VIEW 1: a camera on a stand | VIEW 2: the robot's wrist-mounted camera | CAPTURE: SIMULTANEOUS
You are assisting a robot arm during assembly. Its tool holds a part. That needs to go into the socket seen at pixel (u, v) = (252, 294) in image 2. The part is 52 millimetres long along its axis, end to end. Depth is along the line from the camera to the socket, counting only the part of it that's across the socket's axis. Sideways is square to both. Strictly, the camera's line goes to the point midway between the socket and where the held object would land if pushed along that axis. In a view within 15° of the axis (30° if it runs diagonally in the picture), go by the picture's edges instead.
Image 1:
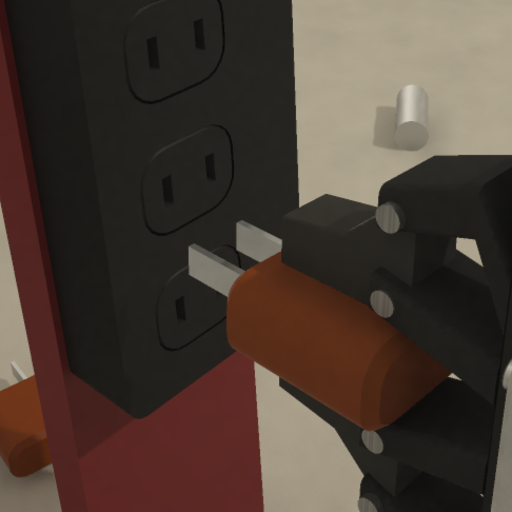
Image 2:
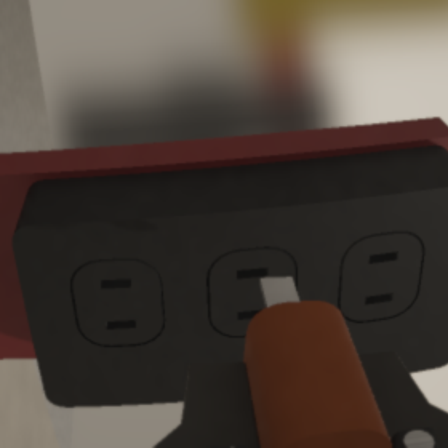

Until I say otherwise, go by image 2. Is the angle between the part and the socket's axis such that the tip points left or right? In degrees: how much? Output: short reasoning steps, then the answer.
Tip at (272, 305)
30 mm back along its center line: (299, 409)
If it were straight, that would be at (299, 410)
The difference has a component of 0.2 px left
At about 6.05 px/mm, that's 0.2 / 6.05 = 0.0 mm
Its tail end leans asin(0.0 / 30) = 0° that way
Answer: 0 deg
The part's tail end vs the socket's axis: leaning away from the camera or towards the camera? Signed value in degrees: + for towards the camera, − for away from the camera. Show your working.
If it were straight, the part would be seen about 39° from end-on
It's seen about 38° from end-on
Its tail end leans 39 - 38 = 1° towards the camera, so its tip points away from the camera
Answer: 1
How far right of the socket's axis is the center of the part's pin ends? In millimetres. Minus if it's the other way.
3.7
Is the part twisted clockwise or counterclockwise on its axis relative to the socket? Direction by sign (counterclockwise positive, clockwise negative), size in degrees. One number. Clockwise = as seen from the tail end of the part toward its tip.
-5
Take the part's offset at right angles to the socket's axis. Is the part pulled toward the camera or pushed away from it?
pulled
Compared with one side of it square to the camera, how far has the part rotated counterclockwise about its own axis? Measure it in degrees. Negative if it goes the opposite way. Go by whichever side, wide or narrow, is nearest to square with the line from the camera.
-17
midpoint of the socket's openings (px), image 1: (189, 179)
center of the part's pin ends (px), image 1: (214, 246)
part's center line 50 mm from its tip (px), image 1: (421, 356)
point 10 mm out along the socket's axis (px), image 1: (220, 194)
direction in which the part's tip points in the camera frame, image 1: [-0.75, -0.28, 0.59]
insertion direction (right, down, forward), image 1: [-0.76, -0.27, 0.59]
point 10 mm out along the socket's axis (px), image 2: (258, 319)
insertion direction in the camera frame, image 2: [0.00, -0.30, 0.95]
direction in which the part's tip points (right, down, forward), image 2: [0.00, -0.29, 0.96]
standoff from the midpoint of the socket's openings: 24.1 mm
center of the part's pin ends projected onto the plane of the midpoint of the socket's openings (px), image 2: (255, 242)
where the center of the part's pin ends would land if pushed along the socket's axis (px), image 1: (135, 205)
